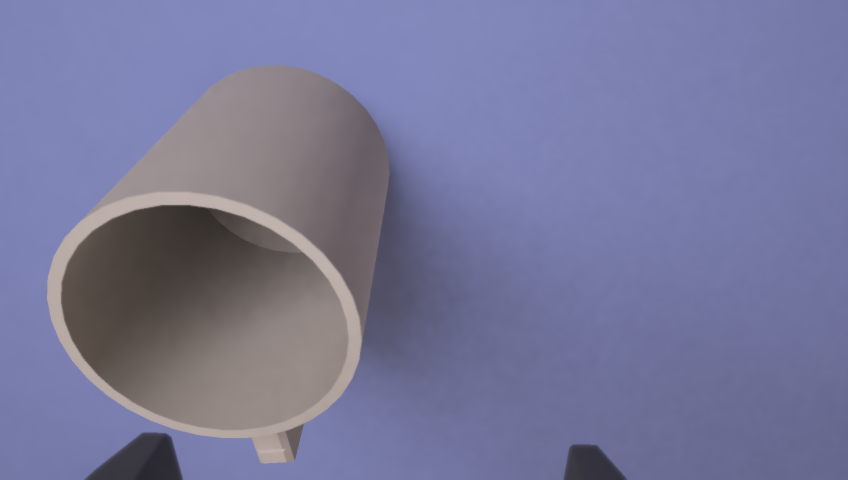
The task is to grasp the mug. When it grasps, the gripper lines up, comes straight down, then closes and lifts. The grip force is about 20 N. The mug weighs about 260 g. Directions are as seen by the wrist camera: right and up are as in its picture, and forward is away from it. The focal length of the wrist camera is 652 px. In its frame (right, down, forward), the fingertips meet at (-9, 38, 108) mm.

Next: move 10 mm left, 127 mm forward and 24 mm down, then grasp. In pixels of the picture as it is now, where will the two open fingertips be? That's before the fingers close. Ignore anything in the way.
(284, 409) and (461, 413)

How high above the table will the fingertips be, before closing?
71 mm

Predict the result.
A finger hits the mug on the way in.
